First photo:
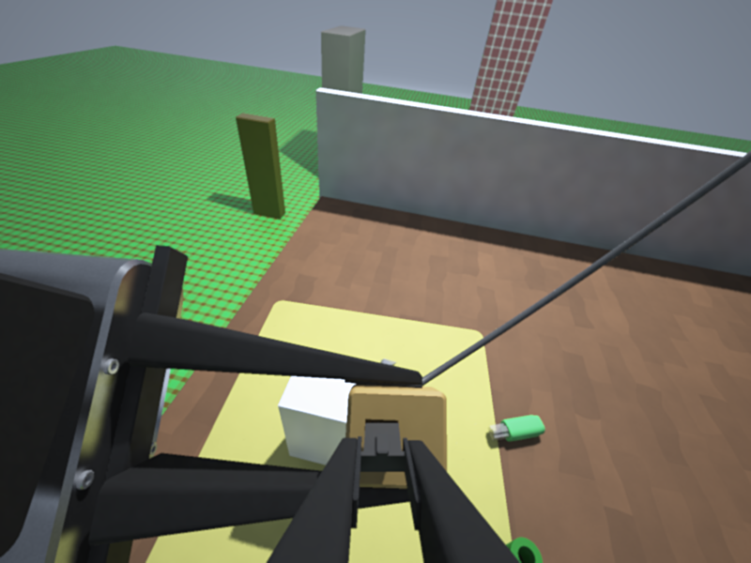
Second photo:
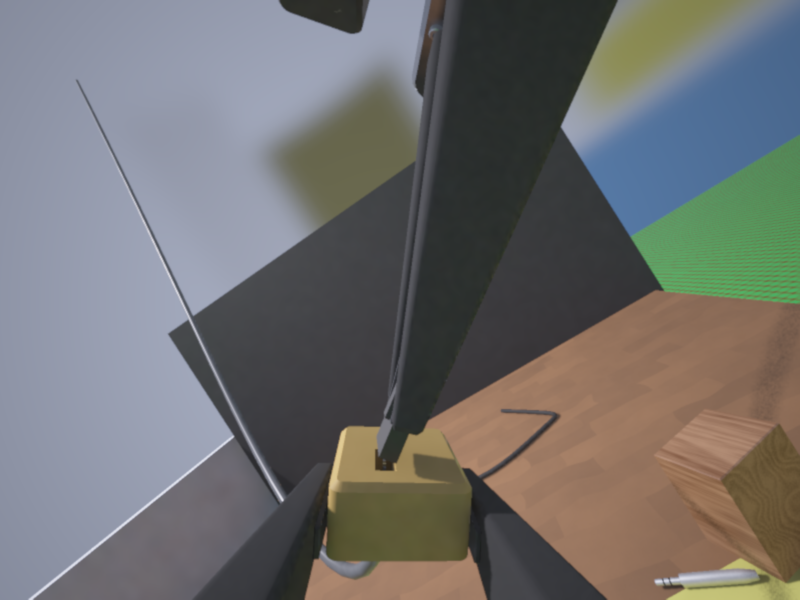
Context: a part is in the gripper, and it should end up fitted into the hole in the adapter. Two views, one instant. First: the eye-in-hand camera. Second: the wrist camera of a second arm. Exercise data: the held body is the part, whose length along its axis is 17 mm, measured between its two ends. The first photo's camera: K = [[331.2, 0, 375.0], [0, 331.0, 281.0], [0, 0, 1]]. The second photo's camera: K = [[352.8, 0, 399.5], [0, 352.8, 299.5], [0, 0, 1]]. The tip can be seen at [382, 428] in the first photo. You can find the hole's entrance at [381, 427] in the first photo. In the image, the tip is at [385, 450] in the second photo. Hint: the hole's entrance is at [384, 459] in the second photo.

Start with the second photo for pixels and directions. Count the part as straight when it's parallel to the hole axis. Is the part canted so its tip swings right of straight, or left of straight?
Left
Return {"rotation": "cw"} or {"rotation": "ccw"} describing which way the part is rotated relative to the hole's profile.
{"rotation": "ccw"}
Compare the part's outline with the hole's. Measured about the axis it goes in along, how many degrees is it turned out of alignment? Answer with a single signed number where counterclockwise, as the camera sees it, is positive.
+3 degrees
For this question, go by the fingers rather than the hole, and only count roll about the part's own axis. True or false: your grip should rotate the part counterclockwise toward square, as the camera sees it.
False
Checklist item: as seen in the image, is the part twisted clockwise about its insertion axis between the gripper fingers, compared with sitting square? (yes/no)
No
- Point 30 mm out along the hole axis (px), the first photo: [386, 454]
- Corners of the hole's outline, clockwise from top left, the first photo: [365, 418], [398, 420], [398, 435], [364, 434]
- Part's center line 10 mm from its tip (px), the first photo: [382, 448]
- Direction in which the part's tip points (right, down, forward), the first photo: [0.01, -0.14, 0.99]
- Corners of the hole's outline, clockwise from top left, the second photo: [374, 449], [393, 449], [396, 471], [375, 470]
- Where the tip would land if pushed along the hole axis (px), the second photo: [384, 459]
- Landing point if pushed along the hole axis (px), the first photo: [381, 427]
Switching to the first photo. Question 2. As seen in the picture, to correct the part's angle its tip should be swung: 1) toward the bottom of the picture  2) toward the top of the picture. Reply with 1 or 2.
1
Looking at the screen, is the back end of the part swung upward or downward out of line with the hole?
downward
